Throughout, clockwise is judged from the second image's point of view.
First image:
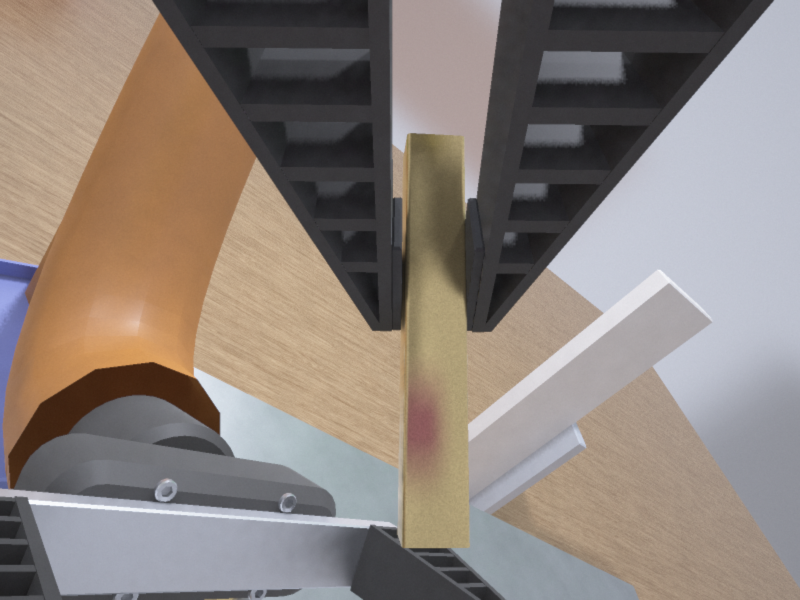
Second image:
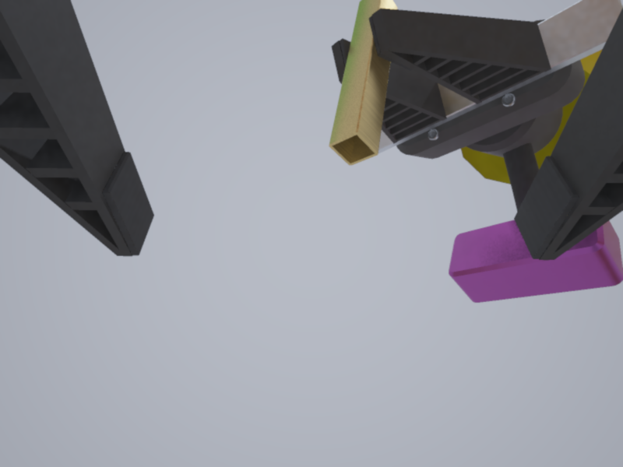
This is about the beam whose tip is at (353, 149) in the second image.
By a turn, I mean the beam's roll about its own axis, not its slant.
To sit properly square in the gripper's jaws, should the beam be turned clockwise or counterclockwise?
Counterclockwise
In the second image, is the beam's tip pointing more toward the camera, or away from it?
Toward
